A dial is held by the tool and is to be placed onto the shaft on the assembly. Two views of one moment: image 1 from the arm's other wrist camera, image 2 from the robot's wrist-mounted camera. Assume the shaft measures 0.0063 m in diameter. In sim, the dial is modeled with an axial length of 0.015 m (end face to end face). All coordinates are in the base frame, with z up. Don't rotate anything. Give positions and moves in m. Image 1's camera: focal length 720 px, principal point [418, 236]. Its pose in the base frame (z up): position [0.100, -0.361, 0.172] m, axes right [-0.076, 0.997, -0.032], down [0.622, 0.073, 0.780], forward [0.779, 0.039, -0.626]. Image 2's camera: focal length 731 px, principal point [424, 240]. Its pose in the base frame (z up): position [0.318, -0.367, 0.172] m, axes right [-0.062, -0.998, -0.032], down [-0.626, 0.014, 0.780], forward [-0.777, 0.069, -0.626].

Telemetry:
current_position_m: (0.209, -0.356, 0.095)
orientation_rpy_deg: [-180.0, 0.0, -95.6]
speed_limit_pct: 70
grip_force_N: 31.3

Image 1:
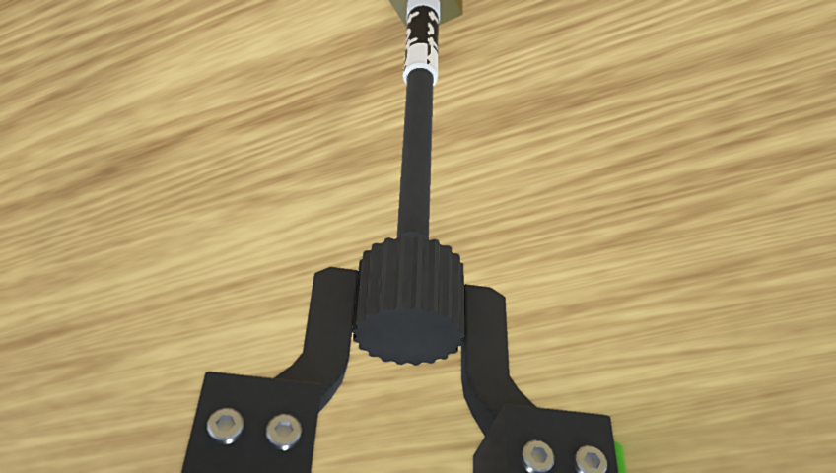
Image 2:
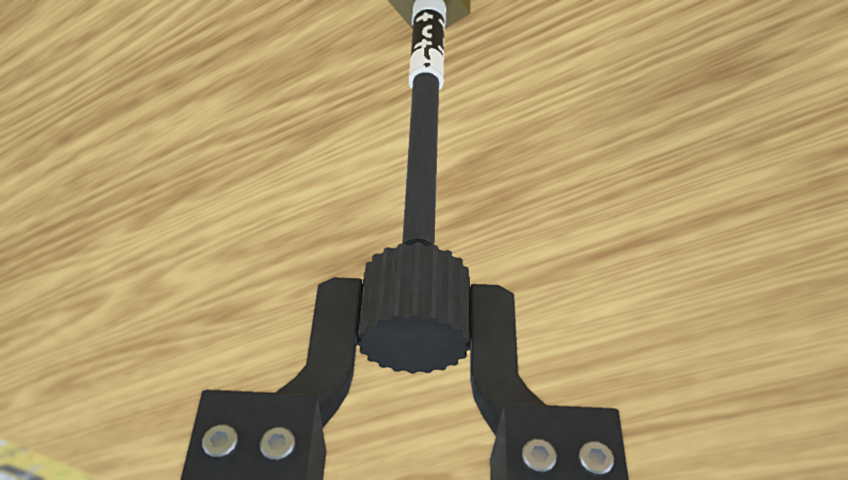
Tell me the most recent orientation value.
[-180.0, 0.0, -95.6]

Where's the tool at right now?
(0.209, -0.356, 0.095)
